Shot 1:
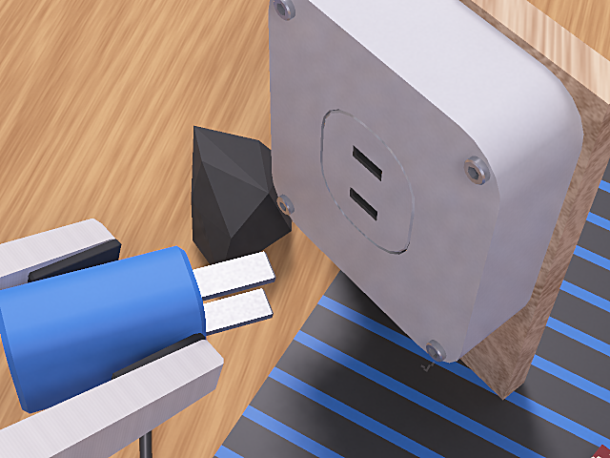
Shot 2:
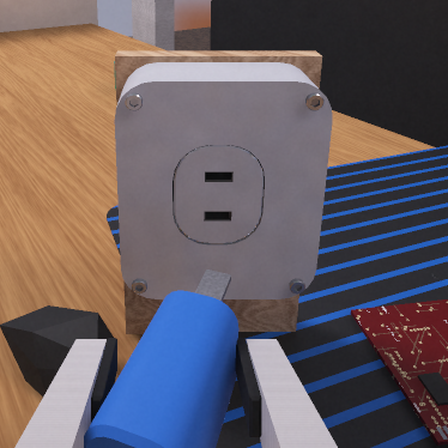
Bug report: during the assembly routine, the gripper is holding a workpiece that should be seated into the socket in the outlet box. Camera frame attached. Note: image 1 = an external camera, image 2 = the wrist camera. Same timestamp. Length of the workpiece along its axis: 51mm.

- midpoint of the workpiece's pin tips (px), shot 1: (269, 284)
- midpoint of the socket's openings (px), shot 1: (365, 184)
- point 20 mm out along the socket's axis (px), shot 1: (284, 239)
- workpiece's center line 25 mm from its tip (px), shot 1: (144, 318)
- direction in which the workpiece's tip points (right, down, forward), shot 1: [0.94, -0.24, 0.25]
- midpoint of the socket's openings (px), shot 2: (218, 196)
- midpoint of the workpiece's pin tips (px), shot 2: (218, 295)
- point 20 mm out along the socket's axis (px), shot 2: (225, 239)
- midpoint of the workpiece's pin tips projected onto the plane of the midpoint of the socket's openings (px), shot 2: (211, 241)
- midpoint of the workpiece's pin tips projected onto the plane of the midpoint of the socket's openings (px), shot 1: (356, 224)
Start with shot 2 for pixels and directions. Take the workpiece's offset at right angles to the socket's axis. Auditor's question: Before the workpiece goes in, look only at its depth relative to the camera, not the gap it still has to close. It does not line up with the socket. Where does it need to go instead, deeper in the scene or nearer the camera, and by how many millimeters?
Nearer the camera, 14.5 mm
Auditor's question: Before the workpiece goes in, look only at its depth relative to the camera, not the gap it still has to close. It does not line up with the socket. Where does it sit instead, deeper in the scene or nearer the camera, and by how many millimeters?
Deeper in the scene, 14.5 mm
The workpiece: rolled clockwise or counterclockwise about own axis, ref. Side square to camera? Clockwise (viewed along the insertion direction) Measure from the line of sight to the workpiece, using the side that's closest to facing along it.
counterclockwise
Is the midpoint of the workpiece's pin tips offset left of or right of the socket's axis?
left
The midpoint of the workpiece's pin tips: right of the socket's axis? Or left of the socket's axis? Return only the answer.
left
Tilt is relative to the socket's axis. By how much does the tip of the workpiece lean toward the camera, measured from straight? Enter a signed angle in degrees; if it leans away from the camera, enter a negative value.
-6°
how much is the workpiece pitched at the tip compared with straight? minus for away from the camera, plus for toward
-6°
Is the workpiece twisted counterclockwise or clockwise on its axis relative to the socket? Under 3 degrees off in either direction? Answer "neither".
neither
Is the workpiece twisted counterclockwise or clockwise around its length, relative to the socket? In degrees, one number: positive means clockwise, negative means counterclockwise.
0
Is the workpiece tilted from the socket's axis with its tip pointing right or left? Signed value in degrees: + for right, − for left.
20
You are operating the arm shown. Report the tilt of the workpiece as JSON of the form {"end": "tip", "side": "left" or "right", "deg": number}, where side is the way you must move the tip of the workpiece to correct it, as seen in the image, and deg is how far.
{"end": "tip", "side": "left", "deg": 20}
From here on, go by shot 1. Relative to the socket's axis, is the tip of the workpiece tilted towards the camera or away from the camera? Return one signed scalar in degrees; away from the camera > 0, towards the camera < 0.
-7
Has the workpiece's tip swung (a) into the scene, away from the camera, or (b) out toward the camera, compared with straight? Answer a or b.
b
